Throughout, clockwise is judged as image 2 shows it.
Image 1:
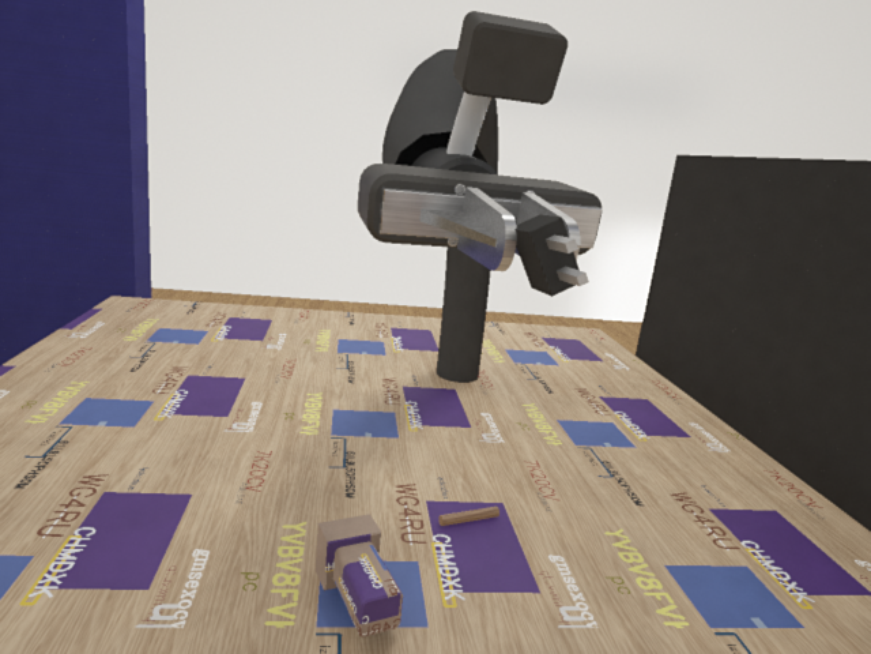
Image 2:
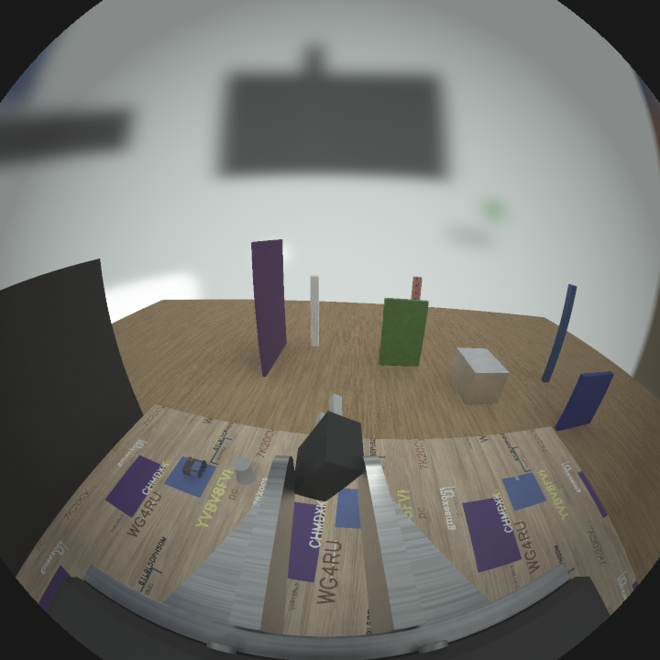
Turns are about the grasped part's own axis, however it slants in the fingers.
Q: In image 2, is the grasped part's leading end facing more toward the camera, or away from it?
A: Away

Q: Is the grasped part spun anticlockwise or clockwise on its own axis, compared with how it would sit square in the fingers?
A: Clockwise
